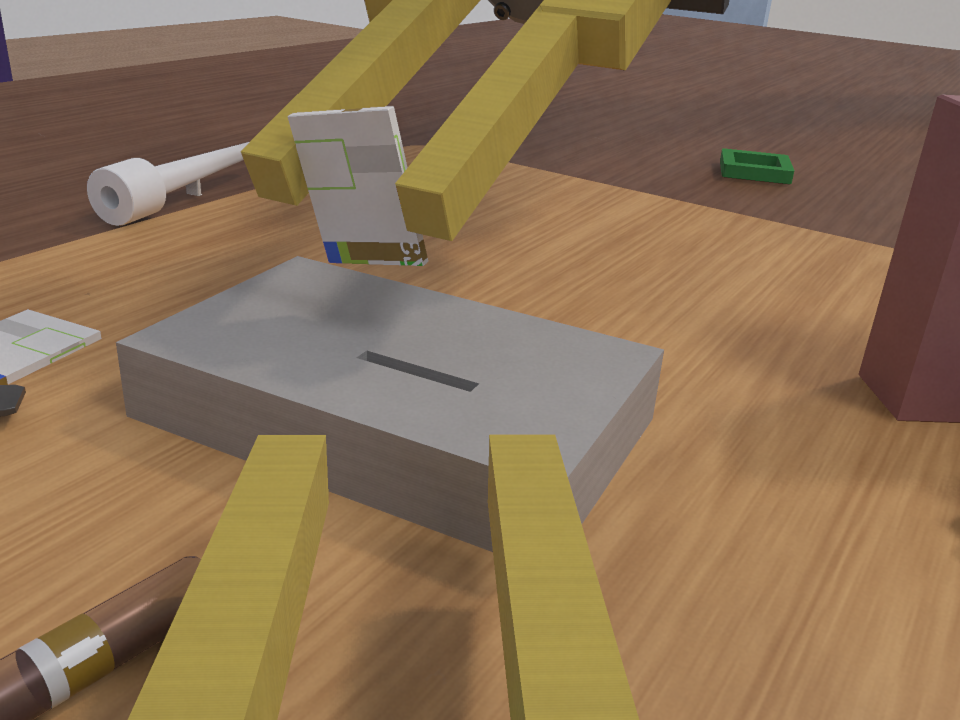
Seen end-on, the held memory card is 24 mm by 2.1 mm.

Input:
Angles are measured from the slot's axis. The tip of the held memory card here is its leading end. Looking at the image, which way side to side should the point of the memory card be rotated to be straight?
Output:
Left
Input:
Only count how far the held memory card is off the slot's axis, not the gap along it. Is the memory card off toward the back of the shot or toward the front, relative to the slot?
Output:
Toward the back
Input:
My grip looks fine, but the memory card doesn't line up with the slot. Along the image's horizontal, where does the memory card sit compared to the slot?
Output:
To the left of it.
